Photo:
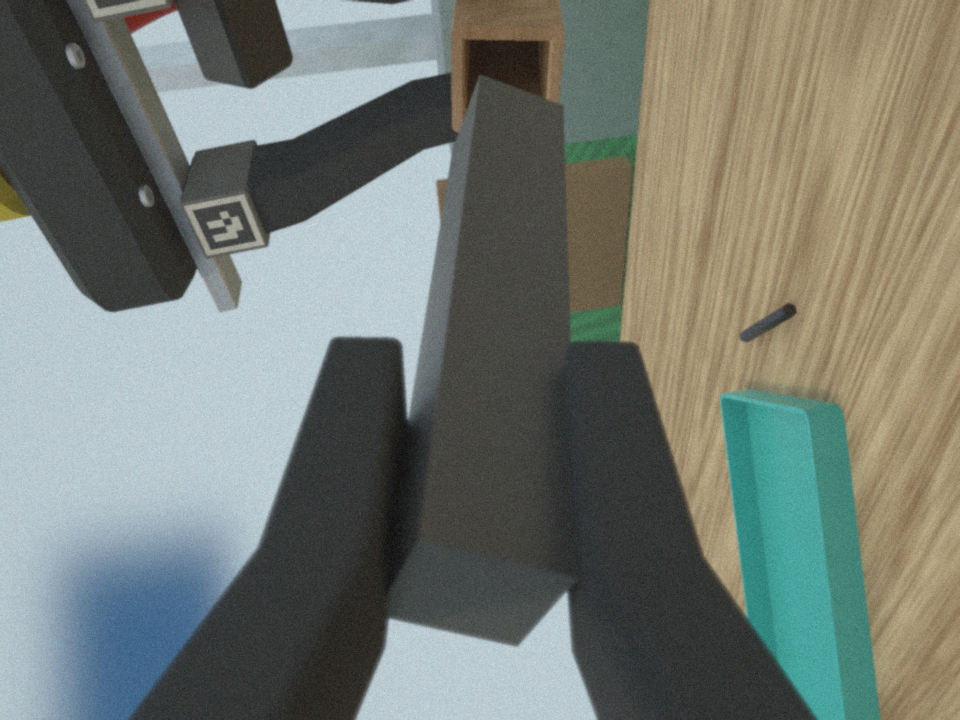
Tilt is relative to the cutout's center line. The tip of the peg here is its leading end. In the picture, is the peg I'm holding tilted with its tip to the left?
No

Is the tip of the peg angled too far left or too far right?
Too far right

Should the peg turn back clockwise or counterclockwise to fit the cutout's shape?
counterclockwise

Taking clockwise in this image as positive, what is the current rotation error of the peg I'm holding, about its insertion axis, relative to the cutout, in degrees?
+19°

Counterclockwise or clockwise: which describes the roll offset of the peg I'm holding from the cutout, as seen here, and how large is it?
Clockwise, 19°.

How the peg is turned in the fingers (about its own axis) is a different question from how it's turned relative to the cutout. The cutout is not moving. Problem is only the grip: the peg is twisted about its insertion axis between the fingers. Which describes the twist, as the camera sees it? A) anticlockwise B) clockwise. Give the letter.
B

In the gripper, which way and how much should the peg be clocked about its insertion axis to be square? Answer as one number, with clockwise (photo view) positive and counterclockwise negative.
-19°

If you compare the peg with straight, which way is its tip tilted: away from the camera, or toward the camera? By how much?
Toward the camera, 2 degrees

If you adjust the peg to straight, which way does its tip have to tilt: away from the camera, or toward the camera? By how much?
Away from the camera, 2 degrees

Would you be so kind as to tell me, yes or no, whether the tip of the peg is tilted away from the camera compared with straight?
No
